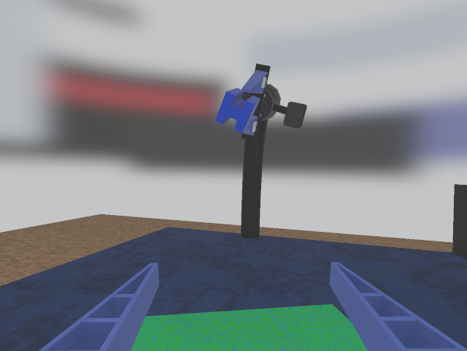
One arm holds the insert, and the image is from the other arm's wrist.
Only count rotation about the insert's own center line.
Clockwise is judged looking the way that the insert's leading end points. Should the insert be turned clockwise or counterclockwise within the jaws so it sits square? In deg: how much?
13° clockwise
